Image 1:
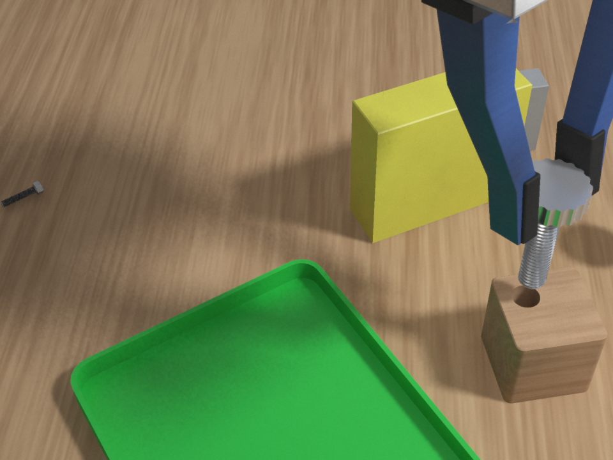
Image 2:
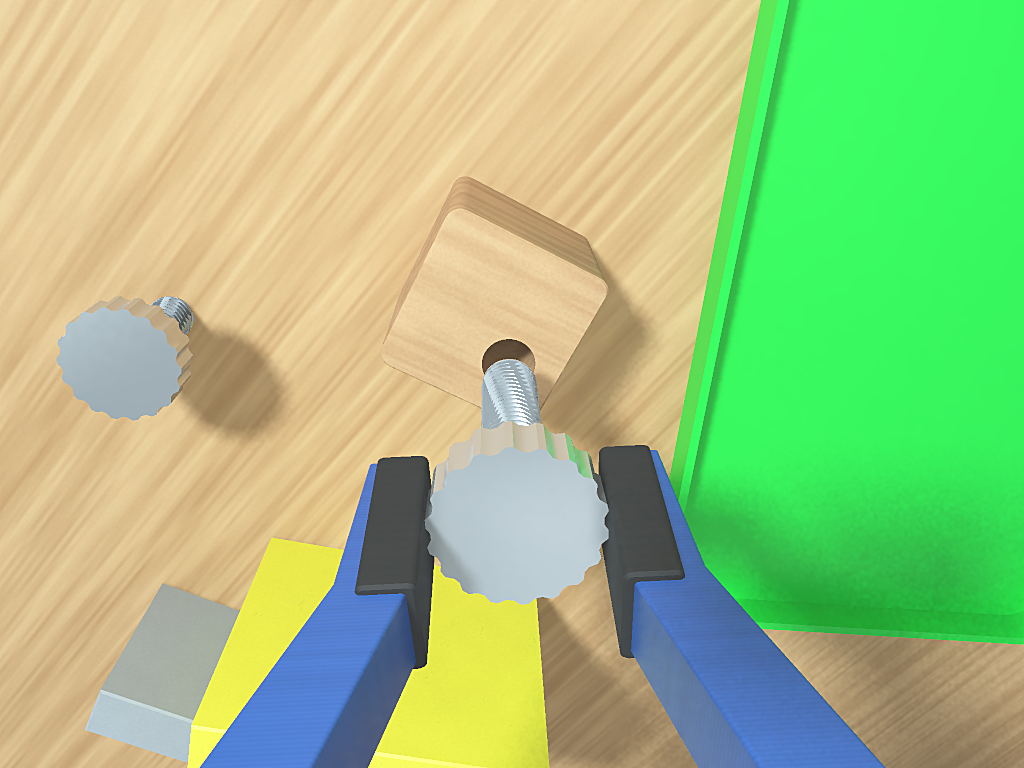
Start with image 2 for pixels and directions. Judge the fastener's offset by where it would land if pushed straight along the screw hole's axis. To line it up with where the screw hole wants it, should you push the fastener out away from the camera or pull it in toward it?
Push out
